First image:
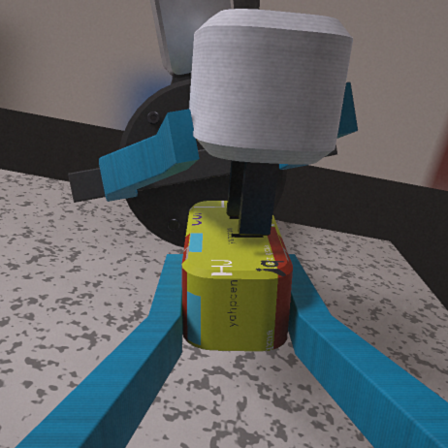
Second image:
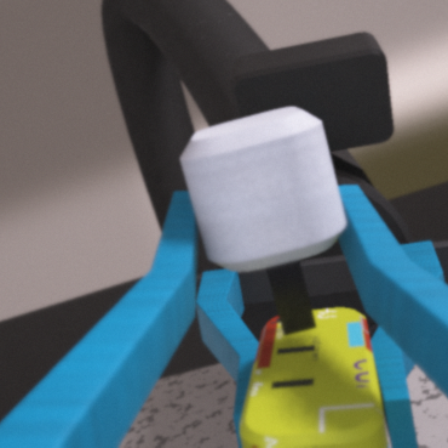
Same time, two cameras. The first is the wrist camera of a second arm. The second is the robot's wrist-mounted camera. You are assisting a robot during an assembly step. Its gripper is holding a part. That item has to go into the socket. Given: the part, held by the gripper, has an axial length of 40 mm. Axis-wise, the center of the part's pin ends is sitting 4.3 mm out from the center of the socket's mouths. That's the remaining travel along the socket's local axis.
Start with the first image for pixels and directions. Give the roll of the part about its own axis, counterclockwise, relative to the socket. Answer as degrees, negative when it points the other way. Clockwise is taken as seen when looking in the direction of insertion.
9
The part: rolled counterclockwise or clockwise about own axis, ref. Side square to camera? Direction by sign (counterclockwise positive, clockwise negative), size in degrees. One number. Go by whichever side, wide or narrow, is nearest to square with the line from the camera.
15
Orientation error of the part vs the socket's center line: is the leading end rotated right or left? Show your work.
Leading end at x=246, y=224
30 mm back along its center line: x=263, y=75
If it were straight, that would be at x=252, y=75
The difference has a component of 10.7 px right
At about 5.29 px/mm, that's 10.7 / 5.29 = 2.0 mm
Its tail end leans asin(2.0 / 30) = 4° that way, so its leading end points left
So: Left
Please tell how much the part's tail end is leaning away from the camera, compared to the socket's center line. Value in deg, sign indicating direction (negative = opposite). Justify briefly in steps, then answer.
If it were straight, the part would be seen about 71° from end-on
It's seen about 73° from end-on
Its tail end leans 73 - 71 = 2° away from the camera, so its leading end points towards the camera
So: 2
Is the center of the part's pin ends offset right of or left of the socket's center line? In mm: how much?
0.3 mm right
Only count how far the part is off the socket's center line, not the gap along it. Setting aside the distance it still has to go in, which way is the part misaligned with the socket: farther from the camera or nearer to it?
Nearer
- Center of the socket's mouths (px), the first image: x=245, y=226
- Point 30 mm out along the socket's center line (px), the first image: x=250, y=94
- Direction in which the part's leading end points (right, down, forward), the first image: [-0.07, 0.95, 0.32]
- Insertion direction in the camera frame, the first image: [0.00, 0.94, 0.35]
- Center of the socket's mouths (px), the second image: x=294, y=365
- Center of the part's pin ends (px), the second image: x=296, y=317
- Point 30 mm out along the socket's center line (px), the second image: x=264, y=203
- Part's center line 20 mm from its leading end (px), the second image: x=271, y=221
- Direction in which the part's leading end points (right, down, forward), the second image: [0.26, 0.96, 0.11]
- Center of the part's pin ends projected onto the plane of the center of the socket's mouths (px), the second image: x=300, y=338
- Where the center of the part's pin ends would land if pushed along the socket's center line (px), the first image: x=245, y=243
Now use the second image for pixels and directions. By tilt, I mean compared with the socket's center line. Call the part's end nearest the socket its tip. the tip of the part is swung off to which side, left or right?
right
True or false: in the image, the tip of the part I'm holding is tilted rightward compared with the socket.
True
